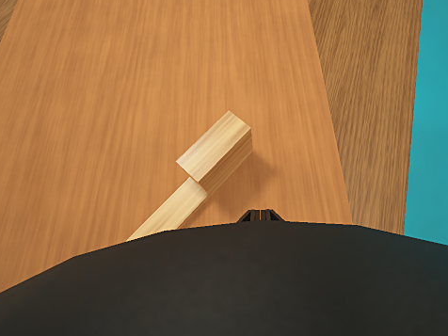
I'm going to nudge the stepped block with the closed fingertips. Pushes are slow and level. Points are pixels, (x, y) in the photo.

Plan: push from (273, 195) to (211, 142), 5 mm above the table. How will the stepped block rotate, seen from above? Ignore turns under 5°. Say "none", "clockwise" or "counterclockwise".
counterclockwise
